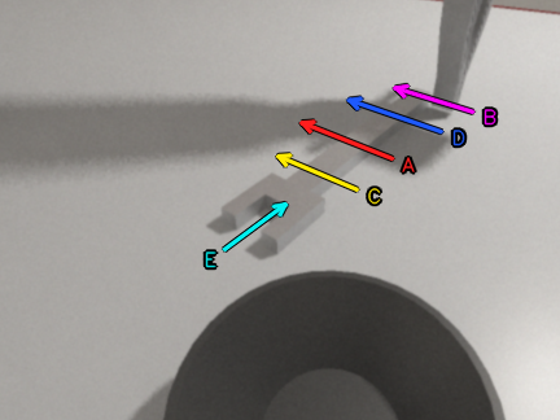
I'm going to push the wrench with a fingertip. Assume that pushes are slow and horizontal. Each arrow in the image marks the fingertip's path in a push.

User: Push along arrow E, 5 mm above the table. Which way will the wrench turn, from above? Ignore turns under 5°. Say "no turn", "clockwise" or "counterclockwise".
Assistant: no turn
